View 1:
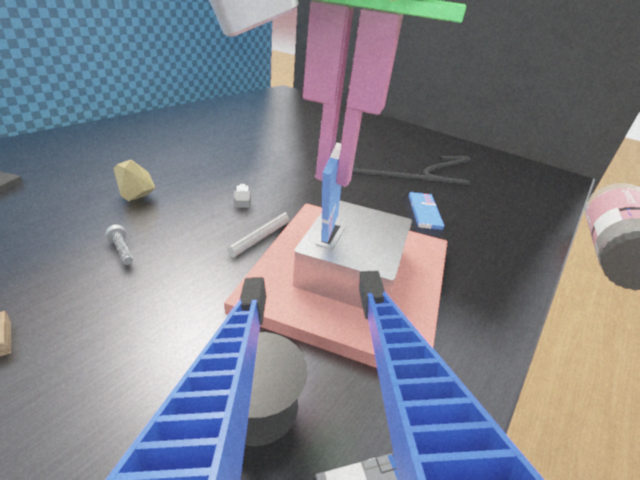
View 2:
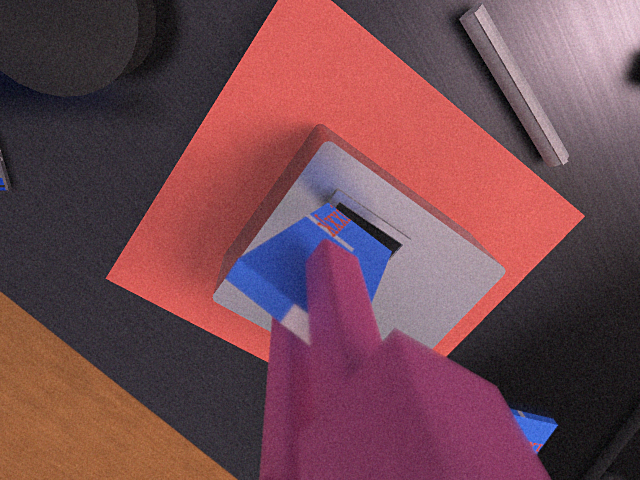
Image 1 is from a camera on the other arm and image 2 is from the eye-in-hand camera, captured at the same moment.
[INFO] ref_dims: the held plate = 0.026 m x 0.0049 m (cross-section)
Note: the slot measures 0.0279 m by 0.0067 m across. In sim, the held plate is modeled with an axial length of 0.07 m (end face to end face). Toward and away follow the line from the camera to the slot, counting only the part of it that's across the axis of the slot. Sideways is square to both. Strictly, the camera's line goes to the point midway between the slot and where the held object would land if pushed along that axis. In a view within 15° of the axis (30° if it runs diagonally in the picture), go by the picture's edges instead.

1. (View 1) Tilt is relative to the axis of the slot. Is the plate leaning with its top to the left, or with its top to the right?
Top to the left
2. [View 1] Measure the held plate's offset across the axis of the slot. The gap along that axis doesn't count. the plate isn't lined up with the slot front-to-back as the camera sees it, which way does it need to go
back, away from the camera
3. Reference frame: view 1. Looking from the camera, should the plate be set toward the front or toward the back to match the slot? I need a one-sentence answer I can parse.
It should be set toward the back.
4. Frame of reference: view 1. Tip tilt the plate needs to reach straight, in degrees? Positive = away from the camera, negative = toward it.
-22°
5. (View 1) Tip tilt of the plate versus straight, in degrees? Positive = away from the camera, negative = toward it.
+22°
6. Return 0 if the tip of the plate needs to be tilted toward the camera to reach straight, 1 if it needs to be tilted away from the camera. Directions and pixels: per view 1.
0
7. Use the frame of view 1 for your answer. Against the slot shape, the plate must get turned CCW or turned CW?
CW
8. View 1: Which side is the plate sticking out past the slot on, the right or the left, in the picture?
left
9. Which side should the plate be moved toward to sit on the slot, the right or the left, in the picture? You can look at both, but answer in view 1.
right
